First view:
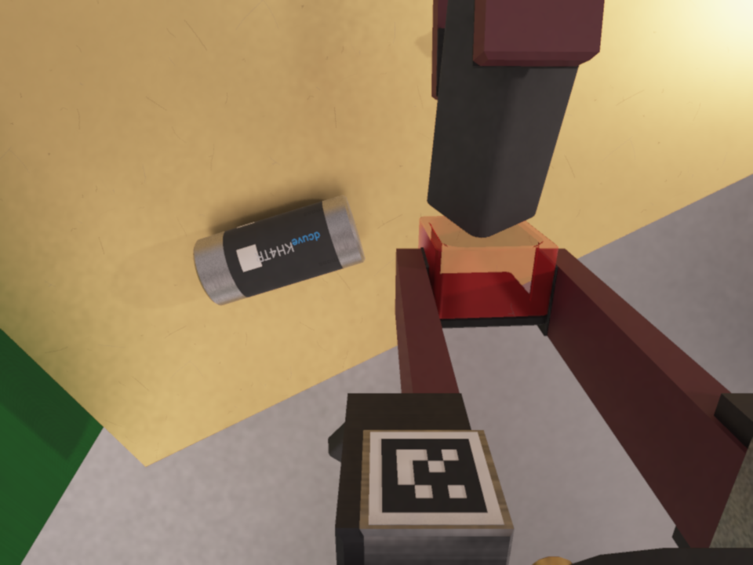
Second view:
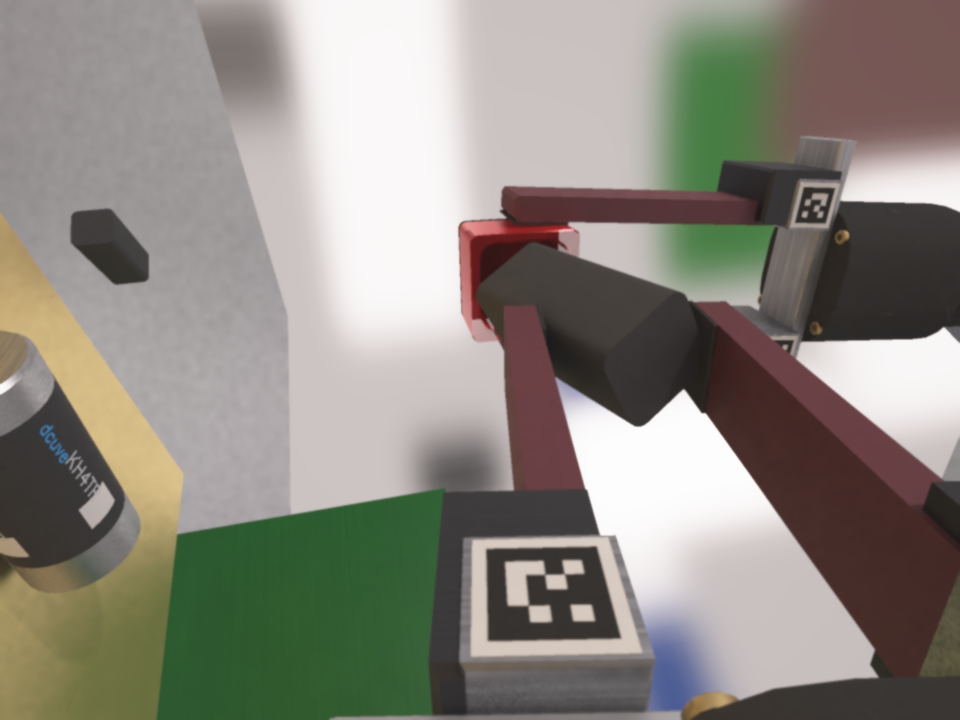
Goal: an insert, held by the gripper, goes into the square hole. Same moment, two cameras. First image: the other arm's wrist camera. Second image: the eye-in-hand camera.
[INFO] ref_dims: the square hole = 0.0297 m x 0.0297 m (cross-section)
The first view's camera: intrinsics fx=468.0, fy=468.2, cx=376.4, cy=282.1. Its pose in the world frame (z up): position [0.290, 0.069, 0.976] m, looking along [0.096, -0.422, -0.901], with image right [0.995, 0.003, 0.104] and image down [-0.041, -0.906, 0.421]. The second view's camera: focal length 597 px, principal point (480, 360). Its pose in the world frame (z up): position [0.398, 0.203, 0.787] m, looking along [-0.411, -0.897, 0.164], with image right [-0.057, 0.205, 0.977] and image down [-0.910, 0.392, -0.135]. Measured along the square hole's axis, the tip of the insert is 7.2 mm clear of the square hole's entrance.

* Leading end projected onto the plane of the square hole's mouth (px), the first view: (478, 227)
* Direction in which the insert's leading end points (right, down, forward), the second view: [-0.49, -0.35, 0.80]
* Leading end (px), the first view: (480, 206)
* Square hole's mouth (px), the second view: (525, 287)

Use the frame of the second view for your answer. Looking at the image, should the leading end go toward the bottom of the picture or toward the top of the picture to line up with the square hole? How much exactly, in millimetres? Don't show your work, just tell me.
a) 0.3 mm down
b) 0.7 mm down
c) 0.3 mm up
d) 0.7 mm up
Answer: d

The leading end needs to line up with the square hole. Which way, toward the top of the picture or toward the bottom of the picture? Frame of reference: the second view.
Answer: Up

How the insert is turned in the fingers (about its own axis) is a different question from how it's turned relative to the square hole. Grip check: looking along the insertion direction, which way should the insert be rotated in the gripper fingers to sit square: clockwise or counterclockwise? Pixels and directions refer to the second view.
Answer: Clockwise

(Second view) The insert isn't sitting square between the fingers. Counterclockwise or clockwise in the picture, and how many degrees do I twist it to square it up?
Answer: Clockwise, 30°
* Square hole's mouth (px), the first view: (482, 230)

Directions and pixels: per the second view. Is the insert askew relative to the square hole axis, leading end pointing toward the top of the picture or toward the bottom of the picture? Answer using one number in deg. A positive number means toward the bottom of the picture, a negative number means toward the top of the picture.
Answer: 0
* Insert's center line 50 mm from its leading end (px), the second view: (631, 349)
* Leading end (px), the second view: (522, 296)
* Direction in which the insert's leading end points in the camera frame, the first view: [-0.02, 0.74, 0.67]
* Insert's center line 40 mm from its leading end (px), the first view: (506, 76)

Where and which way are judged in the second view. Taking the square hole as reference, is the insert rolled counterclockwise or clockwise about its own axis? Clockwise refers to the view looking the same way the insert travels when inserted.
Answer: Counterclockwise

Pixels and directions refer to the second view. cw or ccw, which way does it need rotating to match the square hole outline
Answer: cw
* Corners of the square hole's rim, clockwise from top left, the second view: (480, 245), (570, 239), (567, 326), (482, 333)
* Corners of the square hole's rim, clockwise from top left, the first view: (428, 218), (512, 216), (546, 244), (446, 246)
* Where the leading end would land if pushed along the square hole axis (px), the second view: (517, 289)
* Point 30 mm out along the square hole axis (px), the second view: (552, 317)

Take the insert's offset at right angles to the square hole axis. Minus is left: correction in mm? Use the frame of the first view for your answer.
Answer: 1.4 mm

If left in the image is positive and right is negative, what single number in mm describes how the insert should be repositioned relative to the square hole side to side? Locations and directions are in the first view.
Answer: -1.4 mm
